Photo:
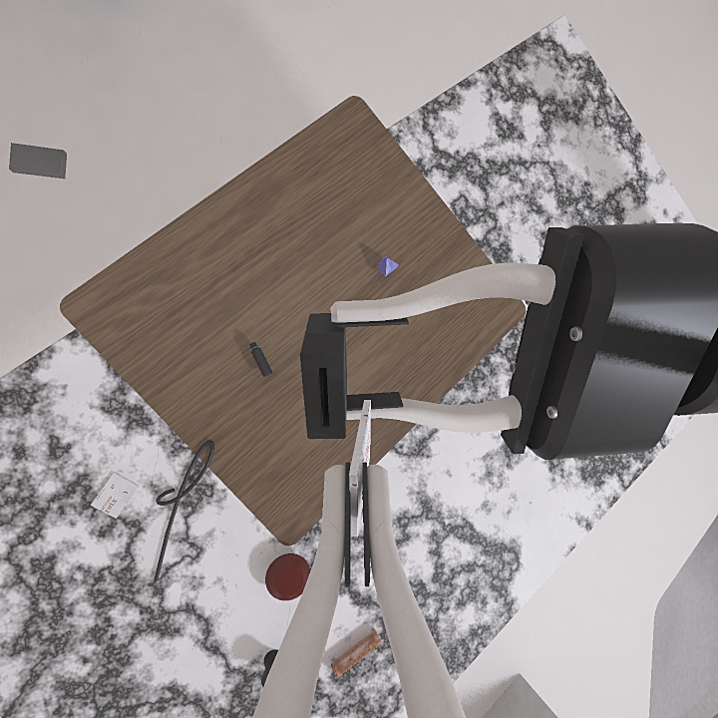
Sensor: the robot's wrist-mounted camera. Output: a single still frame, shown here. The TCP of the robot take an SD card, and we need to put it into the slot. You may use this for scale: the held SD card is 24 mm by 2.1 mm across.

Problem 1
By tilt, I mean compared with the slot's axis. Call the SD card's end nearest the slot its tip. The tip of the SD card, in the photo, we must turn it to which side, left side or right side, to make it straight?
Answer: left
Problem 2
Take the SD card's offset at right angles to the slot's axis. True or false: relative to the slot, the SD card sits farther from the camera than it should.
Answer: True
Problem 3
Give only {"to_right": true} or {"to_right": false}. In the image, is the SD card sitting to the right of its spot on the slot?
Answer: {"to_right": true}
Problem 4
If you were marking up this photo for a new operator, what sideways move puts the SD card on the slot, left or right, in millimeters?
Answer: Left, 15 mm
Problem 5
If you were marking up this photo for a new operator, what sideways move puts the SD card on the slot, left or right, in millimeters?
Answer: Left, 15 mm
